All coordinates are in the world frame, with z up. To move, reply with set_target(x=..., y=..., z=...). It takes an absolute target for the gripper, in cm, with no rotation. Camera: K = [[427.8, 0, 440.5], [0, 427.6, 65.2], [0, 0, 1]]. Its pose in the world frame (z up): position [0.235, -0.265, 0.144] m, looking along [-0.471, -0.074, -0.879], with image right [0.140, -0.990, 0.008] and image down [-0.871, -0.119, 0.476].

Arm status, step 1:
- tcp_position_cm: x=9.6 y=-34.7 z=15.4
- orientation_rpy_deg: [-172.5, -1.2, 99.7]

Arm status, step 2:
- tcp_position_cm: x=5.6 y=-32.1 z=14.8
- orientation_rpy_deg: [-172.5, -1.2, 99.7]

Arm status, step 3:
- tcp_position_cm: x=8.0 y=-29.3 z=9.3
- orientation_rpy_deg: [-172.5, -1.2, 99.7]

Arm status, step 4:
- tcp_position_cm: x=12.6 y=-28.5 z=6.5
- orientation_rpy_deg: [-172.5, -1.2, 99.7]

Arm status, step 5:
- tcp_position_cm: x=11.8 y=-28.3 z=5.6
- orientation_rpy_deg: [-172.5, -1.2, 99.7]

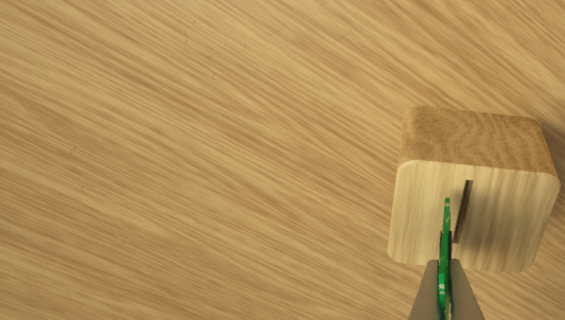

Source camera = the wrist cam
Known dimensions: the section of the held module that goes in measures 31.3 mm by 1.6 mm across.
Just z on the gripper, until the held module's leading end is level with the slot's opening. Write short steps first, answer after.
Now at x=11.8 y=-28.3 z=5.6
Move by x=0.0 y=0.0 z=-0.7
x: 11.8 + 0.0 = 11.8
y: -28.3 + 0.0 = -28.3
z: 5.6 - 0.7 = 4.9
So: set_target(x=11.8, y=-28.3, z=4.9)
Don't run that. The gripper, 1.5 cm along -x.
set_target(x=10.3, y=-28.3, z=5.6)
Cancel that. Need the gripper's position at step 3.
x=8.0 y=-29.3 z=9.3
